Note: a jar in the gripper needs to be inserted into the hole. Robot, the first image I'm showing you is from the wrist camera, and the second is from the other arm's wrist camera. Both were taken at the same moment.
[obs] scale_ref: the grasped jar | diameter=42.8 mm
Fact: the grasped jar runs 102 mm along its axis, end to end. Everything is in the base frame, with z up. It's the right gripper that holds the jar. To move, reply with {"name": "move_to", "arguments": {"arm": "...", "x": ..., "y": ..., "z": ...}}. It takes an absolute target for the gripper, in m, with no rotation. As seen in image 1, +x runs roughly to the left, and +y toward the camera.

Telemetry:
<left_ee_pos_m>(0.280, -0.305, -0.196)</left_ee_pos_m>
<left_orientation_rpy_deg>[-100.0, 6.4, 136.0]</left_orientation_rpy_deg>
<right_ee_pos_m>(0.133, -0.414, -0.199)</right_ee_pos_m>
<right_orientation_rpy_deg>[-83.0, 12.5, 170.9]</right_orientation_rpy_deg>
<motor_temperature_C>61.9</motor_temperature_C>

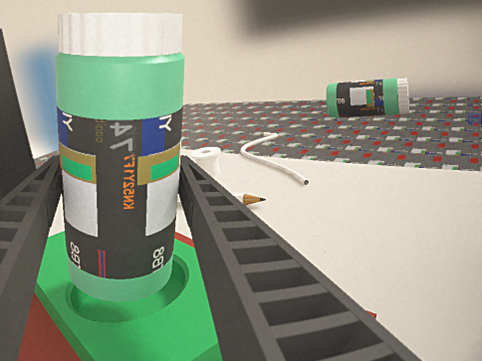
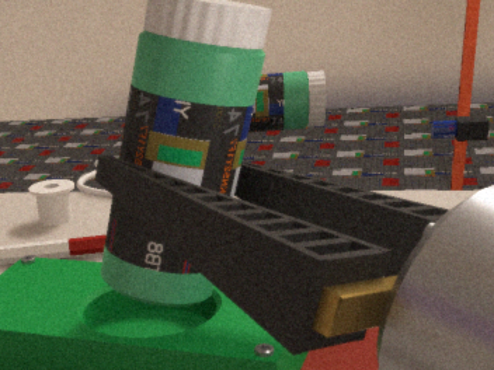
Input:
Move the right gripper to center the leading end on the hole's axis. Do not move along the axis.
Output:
{"name": "move_to", "arguments": {"arm": "right", "x": 0.131, "y": -0.420, "z": -0.199}}
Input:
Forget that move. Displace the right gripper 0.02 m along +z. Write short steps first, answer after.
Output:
Now at (0.133, -0.414, -0.199)
Move by (0.000, 0.000, 0.020)
x: 0.133 + 0.000 = 0.133
y: -0.414 + 0.000 = -0.414
z: -0.199 + 0.020 = -0.179
Final answer: {"name": "move_to", "arguments": {"arm": "right", "x": 0.133, "y": -0.414, "z": -0.179}}
